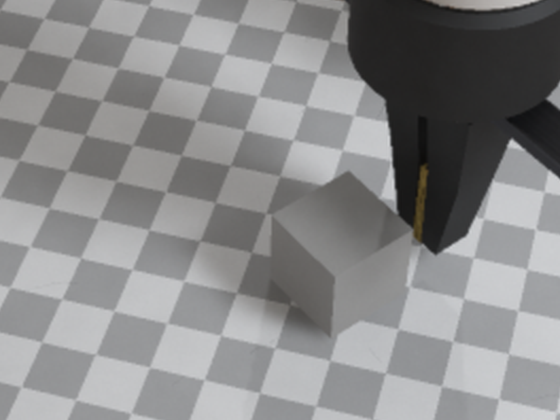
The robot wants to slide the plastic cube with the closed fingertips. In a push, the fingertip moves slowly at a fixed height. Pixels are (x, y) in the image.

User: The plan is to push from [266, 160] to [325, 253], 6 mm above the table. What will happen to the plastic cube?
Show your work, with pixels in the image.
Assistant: In the image, it goes mostly down.
The center of mass is at [339, 254]. Projected to the push's height, it's at [338, 272].
The push's line passes through the center of mass.
Pushing down, through the center of mass, slides it with almost no turn.
Answer: It slides along with almost no turn.
